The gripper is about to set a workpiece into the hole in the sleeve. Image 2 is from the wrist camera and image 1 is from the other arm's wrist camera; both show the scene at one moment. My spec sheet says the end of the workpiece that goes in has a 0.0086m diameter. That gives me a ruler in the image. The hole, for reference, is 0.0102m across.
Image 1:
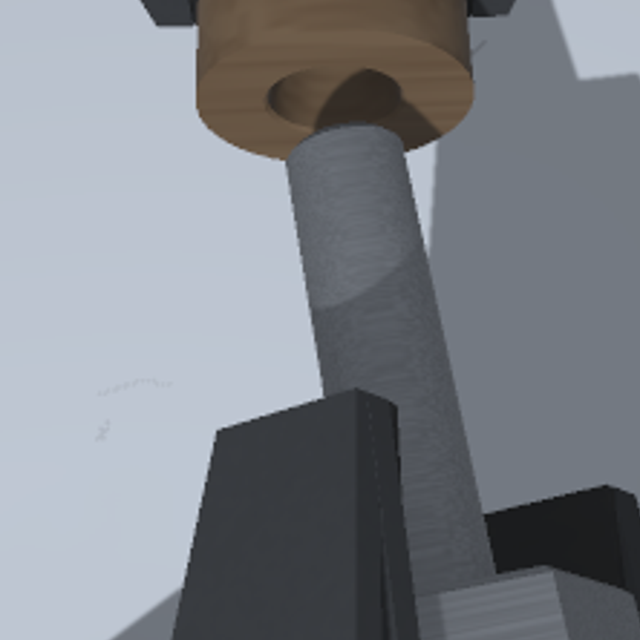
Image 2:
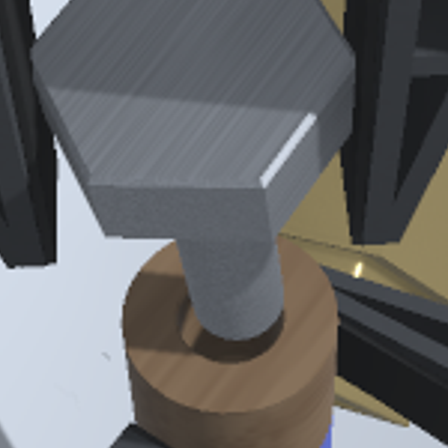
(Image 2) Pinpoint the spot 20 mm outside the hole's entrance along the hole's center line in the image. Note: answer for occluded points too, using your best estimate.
[224, 195]
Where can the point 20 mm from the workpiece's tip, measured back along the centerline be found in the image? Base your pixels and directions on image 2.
[218, 199]
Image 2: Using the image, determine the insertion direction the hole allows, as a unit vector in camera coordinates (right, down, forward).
[0.00, 0.62, 0.78]
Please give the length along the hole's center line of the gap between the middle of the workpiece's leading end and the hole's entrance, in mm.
5 mm
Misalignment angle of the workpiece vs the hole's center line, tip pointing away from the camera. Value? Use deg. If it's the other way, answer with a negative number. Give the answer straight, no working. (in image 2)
6.8
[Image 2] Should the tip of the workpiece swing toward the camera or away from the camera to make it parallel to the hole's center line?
Toward
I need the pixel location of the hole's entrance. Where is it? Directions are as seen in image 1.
[335, 101]
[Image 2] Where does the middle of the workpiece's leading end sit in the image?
[239, 300]
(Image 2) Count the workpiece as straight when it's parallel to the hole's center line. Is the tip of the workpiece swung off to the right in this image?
Yes.
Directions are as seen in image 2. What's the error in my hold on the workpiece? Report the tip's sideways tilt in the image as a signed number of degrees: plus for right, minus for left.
4.2°
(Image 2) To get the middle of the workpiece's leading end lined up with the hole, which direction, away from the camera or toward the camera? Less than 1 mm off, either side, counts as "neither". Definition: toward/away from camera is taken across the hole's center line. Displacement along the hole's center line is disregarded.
Away
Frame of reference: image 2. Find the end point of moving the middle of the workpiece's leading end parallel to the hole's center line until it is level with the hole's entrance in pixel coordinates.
[239, 326]
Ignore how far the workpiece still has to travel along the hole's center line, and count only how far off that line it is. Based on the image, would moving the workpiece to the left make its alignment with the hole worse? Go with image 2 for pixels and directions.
No
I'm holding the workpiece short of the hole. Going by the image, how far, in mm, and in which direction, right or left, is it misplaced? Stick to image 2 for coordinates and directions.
1 mm, right
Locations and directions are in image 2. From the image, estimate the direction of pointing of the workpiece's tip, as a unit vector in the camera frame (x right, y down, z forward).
[0.07, 0.52, 0.85]
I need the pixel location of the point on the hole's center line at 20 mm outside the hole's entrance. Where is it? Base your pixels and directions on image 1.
[343, 360]
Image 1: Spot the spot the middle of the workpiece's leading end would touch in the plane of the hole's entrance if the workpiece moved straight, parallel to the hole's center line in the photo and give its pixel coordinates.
[341, 91]
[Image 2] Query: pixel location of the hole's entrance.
[229, 315]
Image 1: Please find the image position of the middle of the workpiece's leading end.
[342, 146]
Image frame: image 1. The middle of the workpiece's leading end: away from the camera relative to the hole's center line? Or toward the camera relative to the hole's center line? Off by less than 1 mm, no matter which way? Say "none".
Toward
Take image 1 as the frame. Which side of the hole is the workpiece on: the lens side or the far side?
the lens side
